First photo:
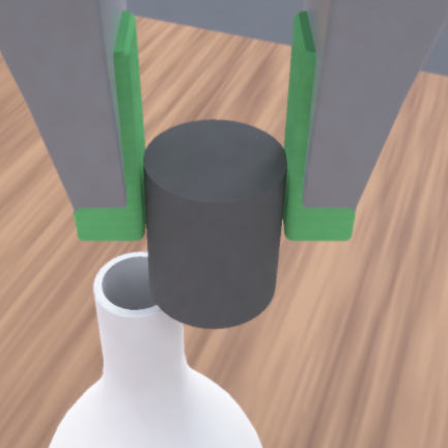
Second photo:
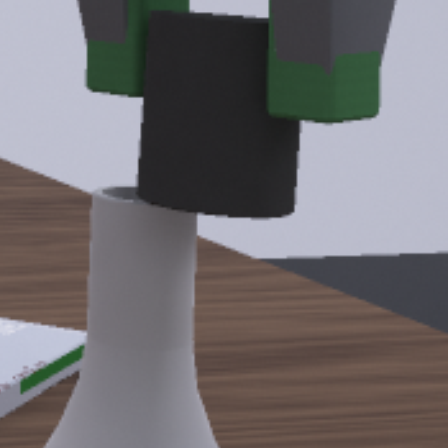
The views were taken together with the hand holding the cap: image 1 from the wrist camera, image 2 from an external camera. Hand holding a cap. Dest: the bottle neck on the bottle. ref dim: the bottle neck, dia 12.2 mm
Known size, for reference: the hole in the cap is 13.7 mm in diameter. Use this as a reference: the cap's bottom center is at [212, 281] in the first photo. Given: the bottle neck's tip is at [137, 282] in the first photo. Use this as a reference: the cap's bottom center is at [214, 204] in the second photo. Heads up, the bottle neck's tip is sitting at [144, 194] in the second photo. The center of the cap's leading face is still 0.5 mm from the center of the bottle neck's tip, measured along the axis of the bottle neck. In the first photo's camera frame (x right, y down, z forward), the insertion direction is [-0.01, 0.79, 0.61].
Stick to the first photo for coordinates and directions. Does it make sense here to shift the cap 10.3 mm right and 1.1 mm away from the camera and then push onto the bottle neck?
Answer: Not yet. That move goes the wrong way. Tilt the cap's tail end 2° towards the camera, pivoting on its bottom. Move the cap 10.3 mm left and 1.1 mm away from the camera. Then guide it straight on.
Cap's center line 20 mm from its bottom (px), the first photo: [215, 164]
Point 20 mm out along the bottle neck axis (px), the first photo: [128, 168]
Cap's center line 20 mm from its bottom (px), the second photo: [227, 26]
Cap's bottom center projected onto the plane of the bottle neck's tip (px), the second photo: [214, 208]
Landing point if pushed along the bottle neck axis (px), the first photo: [212, 284]
